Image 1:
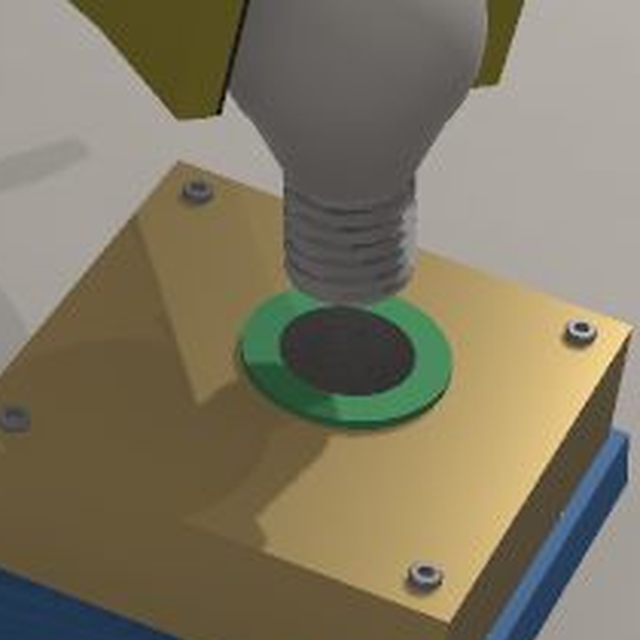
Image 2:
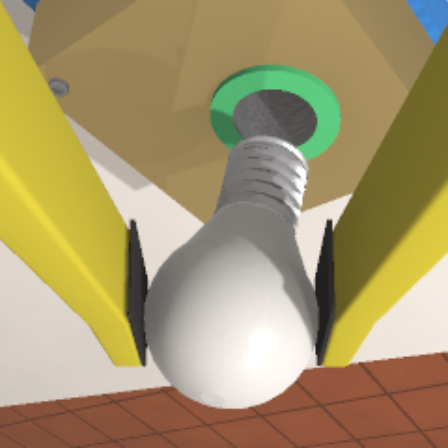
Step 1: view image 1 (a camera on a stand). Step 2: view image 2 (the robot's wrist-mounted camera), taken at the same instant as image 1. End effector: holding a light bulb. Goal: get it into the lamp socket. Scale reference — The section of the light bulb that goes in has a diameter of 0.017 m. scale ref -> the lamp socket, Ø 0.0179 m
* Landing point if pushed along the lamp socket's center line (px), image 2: (274, 114)
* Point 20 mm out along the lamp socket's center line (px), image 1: (365, 227)

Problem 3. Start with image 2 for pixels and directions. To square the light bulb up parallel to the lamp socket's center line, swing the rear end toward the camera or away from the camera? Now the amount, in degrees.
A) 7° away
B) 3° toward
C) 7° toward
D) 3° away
D
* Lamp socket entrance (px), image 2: (274, 121)

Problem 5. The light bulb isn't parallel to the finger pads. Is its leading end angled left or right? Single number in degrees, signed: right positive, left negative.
+12
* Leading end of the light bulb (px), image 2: (269, 163)
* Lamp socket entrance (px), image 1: (347, 350)

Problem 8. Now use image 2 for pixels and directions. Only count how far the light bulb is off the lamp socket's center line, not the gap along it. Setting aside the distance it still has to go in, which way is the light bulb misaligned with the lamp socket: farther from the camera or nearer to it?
Nearer

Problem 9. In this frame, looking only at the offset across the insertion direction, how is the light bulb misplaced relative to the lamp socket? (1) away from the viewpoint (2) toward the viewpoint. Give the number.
2
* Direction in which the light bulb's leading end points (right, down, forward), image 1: [-0.03, 0.68, 0.74]
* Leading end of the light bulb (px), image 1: (350, 267)
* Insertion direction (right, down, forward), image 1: [-0.15, 0.68, 0.72]
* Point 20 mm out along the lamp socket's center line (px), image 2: (265, 204)

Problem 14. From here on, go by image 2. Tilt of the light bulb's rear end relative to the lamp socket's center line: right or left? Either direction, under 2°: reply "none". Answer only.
Left

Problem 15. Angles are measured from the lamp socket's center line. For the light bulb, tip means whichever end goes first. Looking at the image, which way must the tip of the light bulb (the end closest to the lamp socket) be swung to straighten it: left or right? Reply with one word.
left
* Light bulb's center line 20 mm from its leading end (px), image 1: (349, 139)
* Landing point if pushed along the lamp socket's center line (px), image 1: (339, 341)

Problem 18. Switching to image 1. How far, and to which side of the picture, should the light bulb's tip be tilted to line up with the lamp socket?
7° to the left
